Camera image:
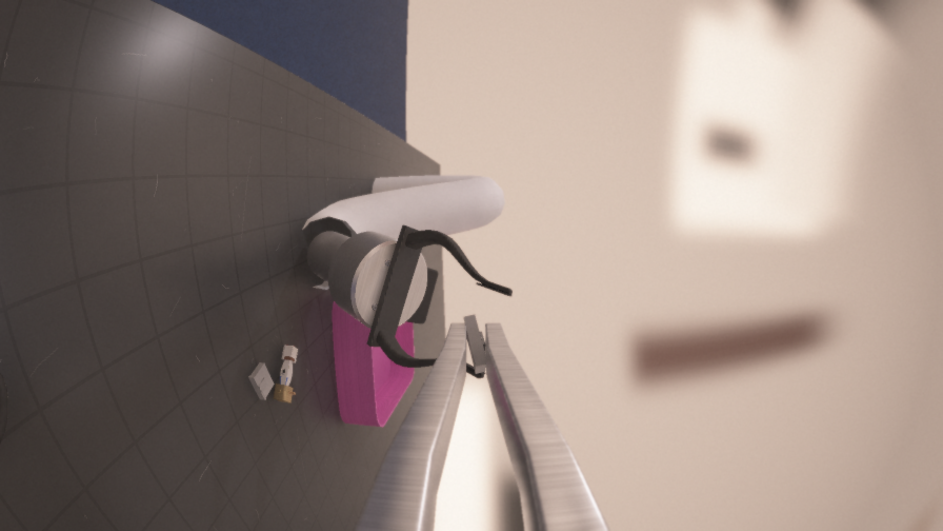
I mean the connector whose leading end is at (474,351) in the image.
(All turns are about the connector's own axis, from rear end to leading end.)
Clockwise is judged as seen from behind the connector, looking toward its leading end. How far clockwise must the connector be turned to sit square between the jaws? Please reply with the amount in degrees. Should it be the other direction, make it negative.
13

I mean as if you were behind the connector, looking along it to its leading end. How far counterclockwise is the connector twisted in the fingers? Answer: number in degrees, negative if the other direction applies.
13

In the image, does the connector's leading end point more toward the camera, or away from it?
away

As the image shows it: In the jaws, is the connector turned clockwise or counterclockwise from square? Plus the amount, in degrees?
counterclockwise, 13 degrees
